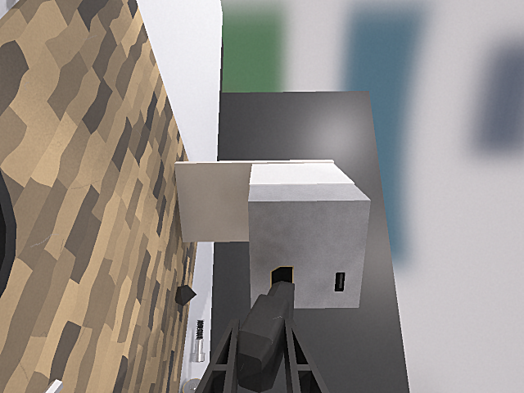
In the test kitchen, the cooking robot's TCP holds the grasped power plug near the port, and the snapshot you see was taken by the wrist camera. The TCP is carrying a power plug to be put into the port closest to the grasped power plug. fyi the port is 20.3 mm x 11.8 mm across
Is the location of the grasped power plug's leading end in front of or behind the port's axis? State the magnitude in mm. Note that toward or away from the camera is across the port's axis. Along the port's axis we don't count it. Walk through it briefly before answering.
Tip at (283, 297), port at (281, 282)
Gap along the axis ≈ 14.8 mm
Pushed straight in, it lands at (281, 280)
Its miss has a component of 1.9 px toward the viewer
Scale that way ≈ 1.51 px/mm
Offset = 1.9 / 1.51 = 1.3 mm
Answer: in front, 1.3 mm

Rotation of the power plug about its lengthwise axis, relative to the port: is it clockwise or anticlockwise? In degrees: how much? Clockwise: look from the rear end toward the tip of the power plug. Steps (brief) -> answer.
Across its tip, its midline runs from (272, 295) to (294, 300)
Matched to the port, that would run from (272, 295) to (294, 299)
So it's rolled about 1° clockwise
Answer: clockwise, 1°

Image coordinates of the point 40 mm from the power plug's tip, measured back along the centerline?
(255, 359)

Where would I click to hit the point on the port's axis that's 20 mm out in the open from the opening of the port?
(284, 306)

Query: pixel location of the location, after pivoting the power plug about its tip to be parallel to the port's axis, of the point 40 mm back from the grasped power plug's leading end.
(290, 363)

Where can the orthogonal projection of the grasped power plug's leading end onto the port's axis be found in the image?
(283, 299)
